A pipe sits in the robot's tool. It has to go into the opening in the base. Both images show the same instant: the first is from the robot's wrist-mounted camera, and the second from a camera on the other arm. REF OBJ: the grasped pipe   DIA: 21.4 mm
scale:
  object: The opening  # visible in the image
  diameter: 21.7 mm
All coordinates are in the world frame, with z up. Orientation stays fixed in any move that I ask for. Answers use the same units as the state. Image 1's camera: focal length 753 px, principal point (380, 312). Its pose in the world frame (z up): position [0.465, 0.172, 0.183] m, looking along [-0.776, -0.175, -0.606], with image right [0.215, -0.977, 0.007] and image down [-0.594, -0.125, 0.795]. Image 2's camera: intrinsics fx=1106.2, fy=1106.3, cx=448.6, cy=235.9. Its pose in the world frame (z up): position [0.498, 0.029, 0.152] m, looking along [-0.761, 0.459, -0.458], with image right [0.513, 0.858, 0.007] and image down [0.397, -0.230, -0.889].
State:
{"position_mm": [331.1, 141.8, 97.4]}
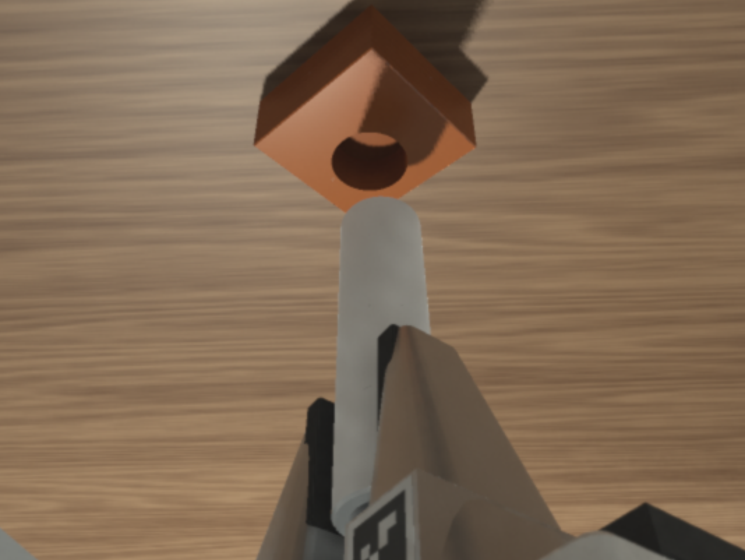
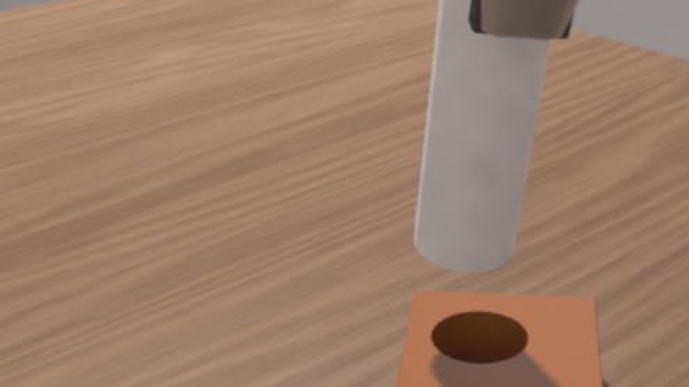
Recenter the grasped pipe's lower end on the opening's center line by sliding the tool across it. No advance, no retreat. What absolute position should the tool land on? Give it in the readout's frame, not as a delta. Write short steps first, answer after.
Now at [331.1, 141.8, 97.4]
Move by [1.7, 3.4, 0.0]
x: 331.1 + 1.7 = 332.8
y: 141.8 + 3.4 = 145.2
z: 97.4 + 0.0 = 97.4
So: [332.8, 145.2, 97.4]
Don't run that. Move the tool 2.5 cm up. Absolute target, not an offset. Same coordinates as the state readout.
[331.1, 141.8, 122.4]
